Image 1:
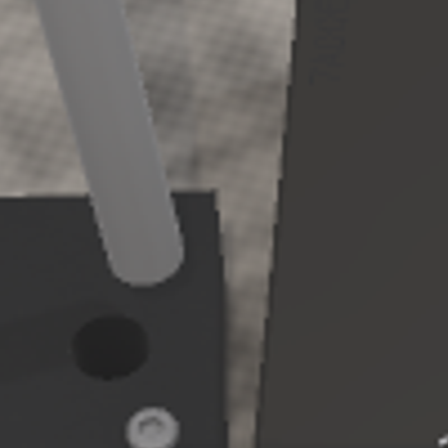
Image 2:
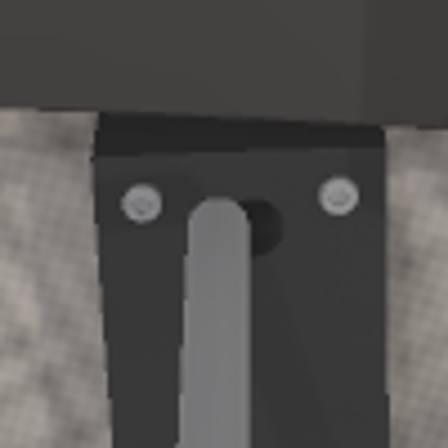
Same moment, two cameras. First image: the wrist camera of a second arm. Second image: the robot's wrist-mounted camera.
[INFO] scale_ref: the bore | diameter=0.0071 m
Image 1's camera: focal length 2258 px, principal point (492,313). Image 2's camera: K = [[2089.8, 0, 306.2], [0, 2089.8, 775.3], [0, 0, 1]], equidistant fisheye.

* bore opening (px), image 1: (110,347)
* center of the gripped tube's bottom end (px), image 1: (146,255)
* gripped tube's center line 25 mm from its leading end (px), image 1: (93,56)
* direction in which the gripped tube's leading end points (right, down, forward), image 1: [0.04, 0.60, 0.80]
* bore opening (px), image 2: (253,228)
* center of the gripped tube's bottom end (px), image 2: (218,224)
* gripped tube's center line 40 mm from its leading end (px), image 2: (214,416)
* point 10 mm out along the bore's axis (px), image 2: (254,262)
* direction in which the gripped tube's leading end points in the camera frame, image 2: [-0.03, -0.66, 0.75]
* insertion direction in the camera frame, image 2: [-0.03, -0.60, 0.80]
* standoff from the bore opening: 8.0 mm
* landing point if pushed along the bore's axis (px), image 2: (218,198)
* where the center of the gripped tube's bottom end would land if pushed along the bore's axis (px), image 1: (154,311)

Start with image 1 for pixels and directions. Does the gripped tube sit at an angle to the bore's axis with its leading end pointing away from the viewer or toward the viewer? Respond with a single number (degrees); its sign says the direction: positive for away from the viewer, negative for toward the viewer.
-1.1

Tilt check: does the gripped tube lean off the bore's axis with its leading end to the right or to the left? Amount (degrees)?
right, 4.4 degrees

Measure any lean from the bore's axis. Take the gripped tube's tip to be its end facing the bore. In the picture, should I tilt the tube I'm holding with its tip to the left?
Yes

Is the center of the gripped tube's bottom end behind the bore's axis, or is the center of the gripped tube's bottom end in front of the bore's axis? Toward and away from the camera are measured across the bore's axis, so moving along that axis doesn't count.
behind

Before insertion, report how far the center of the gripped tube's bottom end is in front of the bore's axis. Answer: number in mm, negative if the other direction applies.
-3.2

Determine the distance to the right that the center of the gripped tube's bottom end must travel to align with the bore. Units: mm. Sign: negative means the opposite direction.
-4.3

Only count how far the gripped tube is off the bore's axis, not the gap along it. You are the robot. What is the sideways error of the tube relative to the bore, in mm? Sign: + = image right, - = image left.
+4.3 mm
